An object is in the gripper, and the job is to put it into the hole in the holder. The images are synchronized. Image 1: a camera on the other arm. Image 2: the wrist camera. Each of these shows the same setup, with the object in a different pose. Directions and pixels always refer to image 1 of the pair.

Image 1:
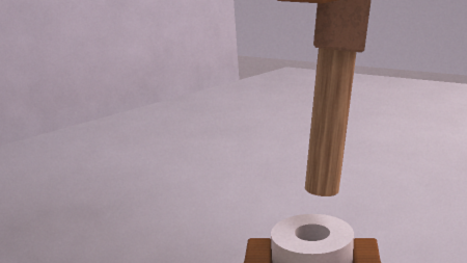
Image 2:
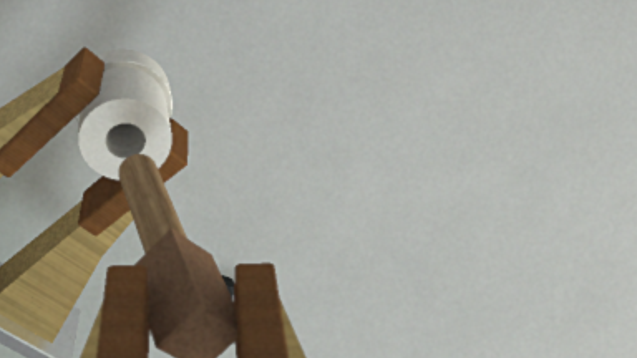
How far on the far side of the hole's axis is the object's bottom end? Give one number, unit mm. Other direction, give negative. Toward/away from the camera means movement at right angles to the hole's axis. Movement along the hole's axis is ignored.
0.7

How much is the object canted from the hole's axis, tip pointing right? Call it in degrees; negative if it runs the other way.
-6

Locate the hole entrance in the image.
[312, 232]

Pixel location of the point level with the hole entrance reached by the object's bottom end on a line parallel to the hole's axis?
[321, 231]

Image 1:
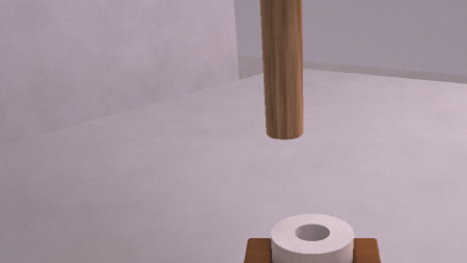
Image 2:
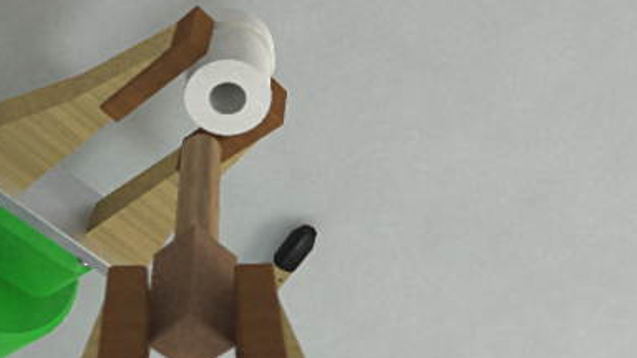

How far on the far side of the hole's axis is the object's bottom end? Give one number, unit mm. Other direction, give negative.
-1.4

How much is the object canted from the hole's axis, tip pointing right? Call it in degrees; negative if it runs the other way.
0

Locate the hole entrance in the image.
[312, 232]

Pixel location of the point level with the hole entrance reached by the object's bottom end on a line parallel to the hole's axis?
[287, 235]

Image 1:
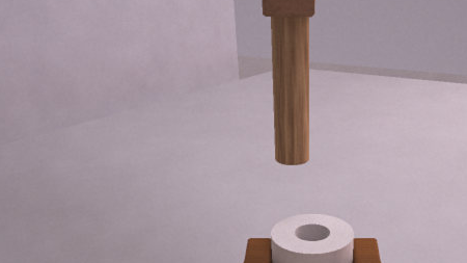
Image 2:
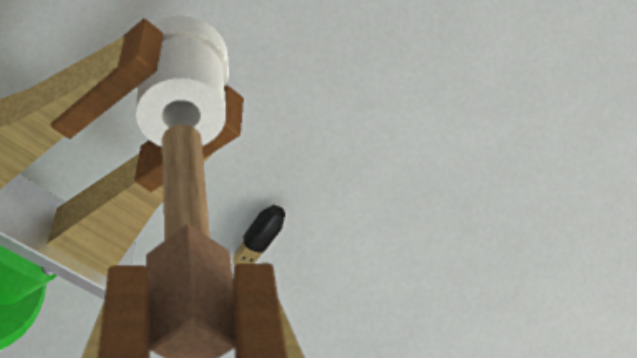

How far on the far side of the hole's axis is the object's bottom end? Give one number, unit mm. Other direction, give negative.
5.4

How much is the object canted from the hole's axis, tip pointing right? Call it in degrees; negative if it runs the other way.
0

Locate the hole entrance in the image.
[312, 232]

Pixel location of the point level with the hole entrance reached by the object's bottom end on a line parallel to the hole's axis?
[293, 222]

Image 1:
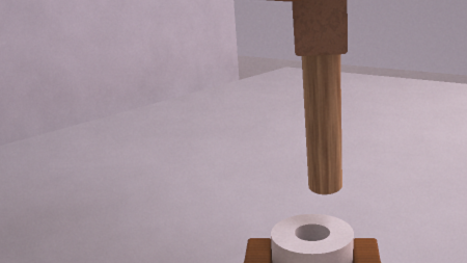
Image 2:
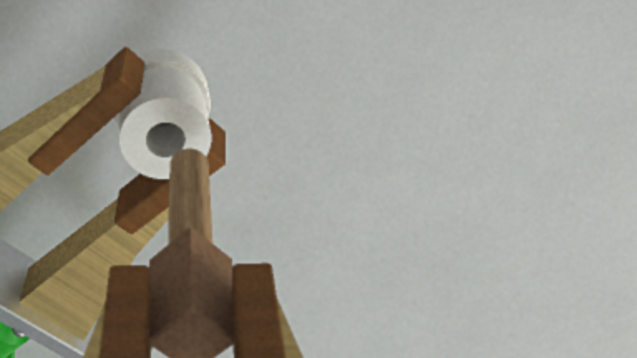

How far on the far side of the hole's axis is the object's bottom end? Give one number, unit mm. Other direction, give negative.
3.2

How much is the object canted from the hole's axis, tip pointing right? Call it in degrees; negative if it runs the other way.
2

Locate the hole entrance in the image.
[312, 232]

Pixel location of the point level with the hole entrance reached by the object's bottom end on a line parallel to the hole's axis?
[324, 226]

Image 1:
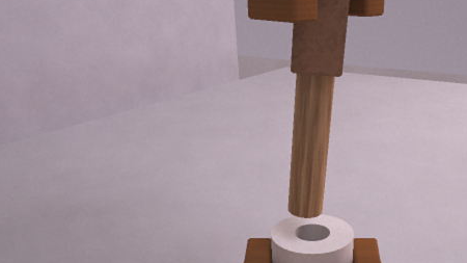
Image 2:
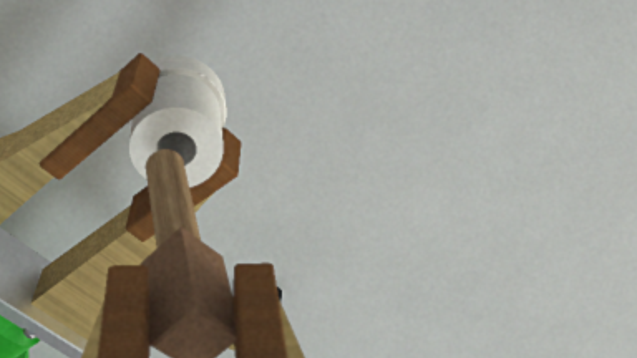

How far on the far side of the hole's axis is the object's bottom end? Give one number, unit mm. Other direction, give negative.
-1.7

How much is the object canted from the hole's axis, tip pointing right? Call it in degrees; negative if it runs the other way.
-5

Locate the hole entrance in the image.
[312, 232]

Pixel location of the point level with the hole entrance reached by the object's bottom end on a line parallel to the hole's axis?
[305, 235]

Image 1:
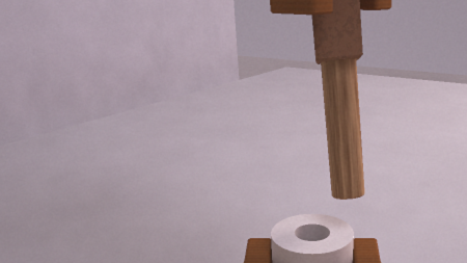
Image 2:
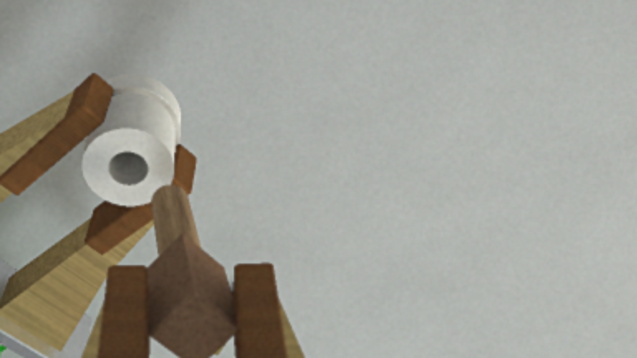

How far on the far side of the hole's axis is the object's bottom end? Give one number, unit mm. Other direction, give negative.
4.6

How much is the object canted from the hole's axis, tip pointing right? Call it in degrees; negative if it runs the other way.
6

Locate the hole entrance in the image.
[312, 232]

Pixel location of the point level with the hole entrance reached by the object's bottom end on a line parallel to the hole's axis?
[347, 224]
